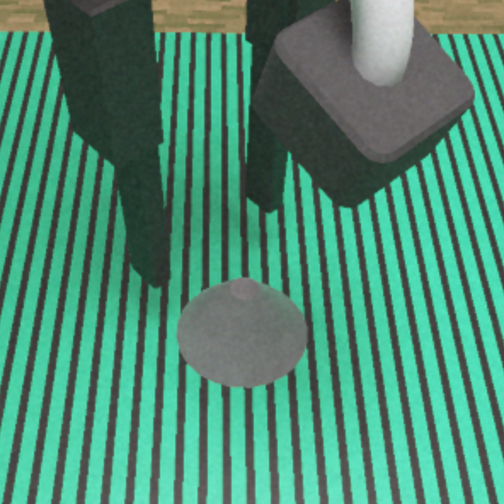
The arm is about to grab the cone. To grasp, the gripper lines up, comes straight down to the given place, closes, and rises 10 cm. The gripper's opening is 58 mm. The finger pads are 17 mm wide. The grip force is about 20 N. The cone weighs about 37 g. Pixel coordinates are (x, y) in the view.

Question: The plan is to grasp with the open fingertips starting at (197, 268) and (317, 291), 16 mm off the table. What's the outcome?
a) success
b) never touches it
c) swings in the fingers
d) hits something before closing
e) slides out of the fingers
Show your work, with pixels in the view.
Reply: Way in: clear.
The fingers overlap it by 10 mm from their tips.
They meet a corner or a slope.
That's too steep for friction to hold.
Answer: e
